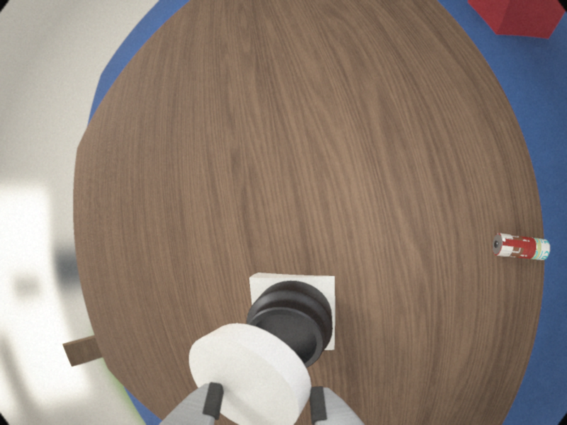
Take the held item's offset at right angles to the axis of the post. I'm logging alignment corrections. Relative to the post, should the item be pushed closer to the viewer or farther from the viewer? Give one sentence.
It should be pushed farther from the viewer.
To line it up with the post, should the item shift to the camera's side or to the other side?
the other side
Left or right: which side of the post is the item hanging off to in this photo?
left
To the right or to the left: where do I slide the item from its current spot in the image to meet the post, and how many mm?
To the right, 7.3 mm
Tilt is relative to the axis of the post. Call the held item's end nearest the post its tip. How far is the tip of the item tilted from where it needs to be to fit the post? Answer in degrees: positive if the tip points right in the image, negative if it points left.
+13°
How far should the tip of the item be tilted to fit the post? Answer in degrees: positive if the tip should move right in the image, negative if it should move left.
-13°
